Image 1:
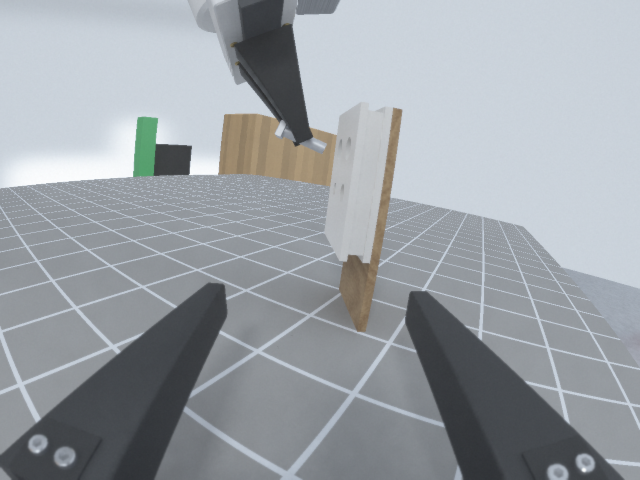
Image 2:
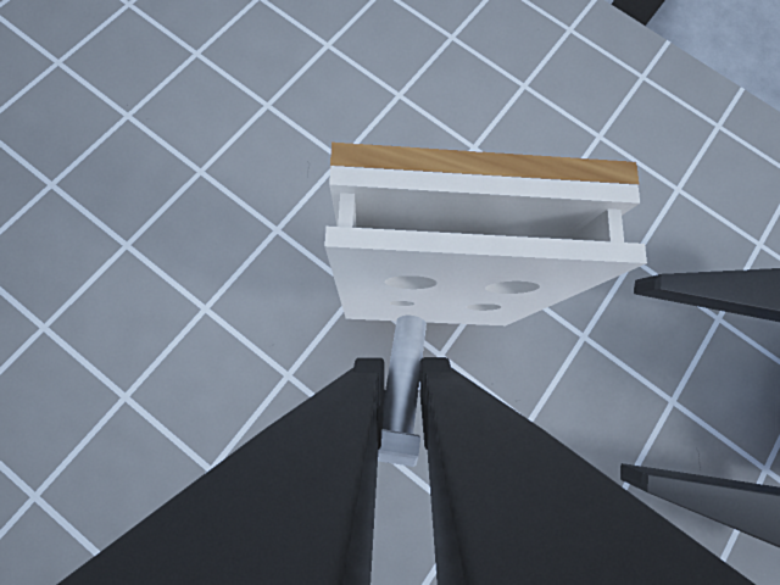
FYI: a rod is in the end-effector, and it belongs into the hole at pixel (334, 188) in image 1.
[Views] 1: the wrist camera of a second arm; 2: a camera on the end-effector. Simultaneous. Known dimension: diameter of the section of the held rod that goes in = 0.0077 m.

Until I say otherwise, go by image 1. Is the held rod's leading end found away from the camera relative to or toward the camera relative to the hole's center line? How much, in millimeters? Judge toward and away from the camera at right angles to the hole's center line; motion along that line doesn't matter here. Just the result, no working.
Toward, 1.1 mm

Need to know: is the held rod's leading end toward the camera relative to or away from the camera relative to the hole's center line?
Toward

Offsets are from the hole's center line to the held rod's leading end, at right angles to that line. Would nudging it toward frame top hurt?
Yes

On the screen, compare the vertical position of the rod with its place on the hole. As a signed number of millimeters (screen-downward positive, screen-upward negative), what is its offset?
-25.3 mm

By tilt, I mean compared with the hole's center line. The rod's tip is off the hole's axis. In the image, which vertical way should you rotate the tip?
Up

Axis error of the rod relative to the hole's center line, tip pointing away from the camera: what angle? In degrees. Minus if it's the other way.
-8

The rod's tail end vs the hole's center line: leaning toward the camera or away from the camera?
Away
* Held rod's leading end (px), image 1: (324, 149)
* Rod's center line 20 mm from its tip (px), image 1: (296, 136)
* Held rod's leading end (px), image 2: (411, 322)
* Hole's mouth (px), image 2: (402, 303)
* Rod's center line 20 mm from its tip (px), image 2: (400, 398)
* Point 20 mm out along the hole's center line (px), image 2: (400, 366)
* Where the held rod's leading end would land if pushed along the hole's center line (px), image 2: (412, 284)
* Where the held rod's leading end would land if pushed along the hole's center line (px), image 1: (339, 151)

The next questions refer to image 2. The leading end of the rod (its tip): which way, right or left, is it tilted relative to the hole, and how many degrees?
Right, 6°
